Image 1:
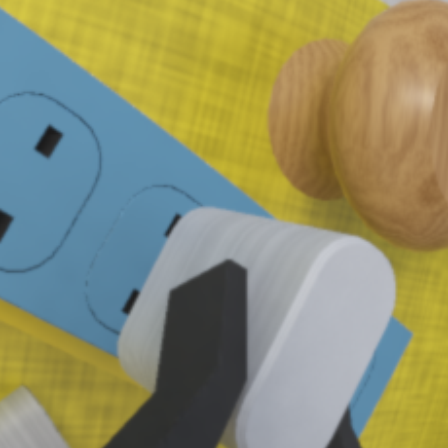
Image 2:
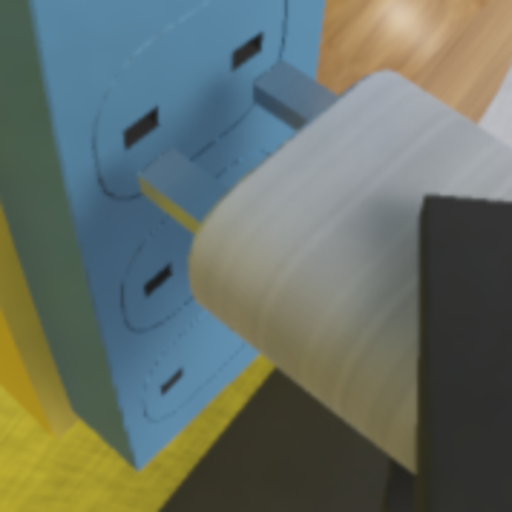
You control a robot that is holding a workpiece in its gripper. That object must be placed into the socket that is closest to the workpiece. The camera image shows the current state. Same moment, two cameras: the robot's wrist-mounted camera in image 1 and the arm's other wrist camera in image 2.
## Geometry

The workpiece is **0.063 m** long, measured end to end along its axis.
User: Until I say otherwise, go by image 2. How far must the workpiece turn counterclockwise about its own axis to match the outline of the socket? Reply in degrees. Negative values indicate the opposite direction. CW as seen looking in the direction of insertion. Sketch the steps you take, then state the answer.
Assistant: Across its tip, its midline runs from (137, 182) to (280, 67)
Matched to the socket, that would run from (136, 179) to (280, 70)
So it's rolled about 3° counterclockwise
Answer: -3
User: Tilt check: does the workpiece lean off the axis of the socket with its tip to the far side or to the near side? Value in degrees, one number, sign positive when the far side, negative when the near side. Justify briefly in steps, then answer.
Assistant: If it were straight, the workpiece would be seen about 62° from end-on
It's seen about 60° from end-on
Its back end leans 62 - 60 = 2° to the near side, so its tip points to the far side
Answer: +2
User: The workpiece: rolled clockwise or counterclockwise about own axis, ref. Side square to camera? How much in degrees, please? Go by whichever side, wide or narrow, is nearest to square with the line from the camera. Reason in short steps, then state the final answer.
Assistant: Across its tip, its midline runs from (137, 182) to (280, 67)
Square to the camera, that would run from (153, 204) to (271, 39)
So it's rolled about 30° clockwise
Answer: 30° clockwise
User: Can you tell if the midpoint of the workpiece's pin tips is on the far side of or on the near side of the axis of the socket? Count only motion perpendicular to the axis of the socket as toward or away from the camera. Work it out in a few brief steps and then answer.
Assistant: Image 2: tip at (211, 121), socket at (195, 88)
Image 1: tip at (151, 284), socket at (155, 265)
Let g be the gap along the axis, d the offset away from image 2's camera, and s the offset downward in image 2
s ≈ 2.5 mm
In image 2 it looks 4.6 mm out along the axis: 0.86 g + 0.5 d - 0.01 s = 4.6
In image 1 it looks 0.9 mm out along the axis: 0.52 g + 0.79 d + 0.33 s = 0.9
Solving: g = 8.6 mm, d = -5.6 mm
Answer: near side
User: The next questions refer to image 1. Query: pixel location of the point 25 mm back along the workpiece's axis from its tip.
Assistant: (205, 307)
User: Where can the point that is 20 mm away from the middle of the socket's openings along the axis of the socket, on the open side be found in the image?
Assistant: (197, 281)
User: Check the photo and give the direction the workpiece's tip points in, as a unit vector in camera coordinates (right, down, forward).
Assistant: [-0.56, -0.25, 0.79]
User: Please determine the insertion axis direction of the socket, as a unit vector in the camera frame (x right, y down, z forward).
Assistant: [-0.59, -0.27, 0.77]
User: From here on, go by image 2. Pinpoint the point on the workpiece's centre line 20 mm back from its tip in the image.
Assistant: (318, 197)
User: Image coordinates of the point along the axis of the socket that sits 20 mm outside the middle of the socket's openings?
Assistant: (294, 160)
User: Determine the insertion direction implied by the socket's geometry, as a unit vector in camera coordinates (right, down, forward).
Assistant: [-0.78, -0.59, 0.19]
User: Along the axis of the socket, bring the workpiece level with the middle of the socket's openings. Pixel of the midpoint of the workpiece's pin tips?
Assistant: (170, 90)
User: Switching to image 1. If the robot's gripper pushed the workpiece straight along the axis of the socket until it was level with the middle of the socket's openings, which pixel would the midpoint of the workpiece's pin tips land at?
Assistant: (135, 277)
